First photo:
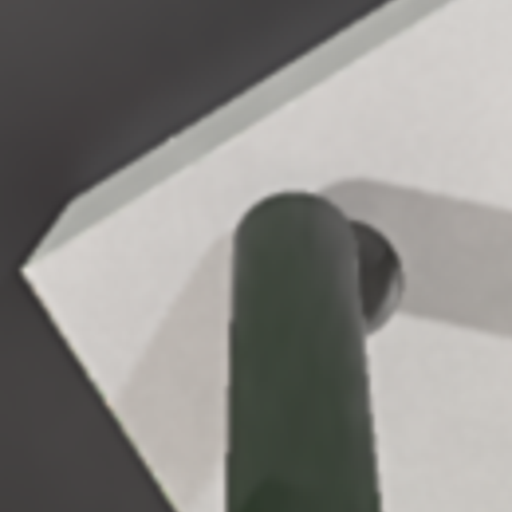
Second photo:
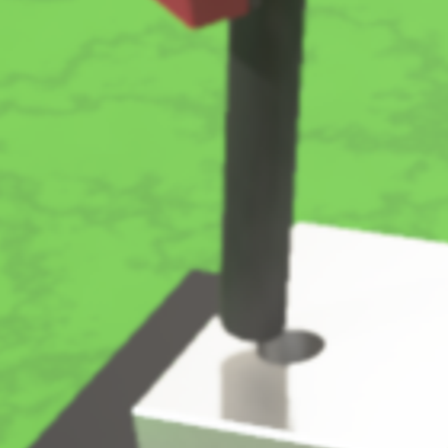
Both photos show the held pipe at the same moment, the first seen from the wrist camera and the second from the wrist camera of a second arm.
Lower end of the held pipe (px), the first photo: (293, 248)
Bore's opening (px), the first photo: (340, 281)
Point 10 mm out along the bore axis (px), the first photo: (343, 309)
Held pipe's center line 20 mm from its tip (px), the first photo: (299, 394)
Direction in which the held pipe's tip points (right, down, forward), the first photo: [-0.02, -0.31, 0.95]
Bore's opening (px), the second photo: (291, 346)
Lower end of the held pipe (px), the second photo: (253, 320)
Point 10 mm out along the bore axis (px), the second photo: (281, 269)
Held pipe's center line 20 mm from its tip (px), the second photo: (259, 180)
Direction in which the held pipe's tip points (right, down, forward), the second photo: [-0.15, 0.64, 0.75]
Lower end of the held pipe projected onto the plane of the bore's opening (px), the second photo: (256, 346)
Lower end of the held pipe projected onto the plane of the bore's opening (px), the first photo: (293, 240)
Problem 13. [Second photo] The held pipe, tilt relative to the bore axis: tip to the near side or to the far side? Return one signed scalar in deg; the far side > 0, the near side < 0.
12.2
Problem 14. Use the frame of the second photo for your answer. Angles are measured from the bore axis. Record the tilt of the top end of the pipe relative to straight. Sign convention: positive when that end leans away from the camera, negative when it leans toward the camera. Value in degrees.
-12.2°
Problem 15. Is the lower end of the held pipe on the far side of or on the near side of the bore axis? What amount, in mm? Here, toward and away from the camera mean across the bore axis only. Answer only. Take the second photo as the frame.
0.9 mm to the far side
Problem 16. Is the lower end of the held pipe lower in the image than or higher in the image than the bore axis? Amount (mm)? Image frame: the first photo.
2.7 mm higher
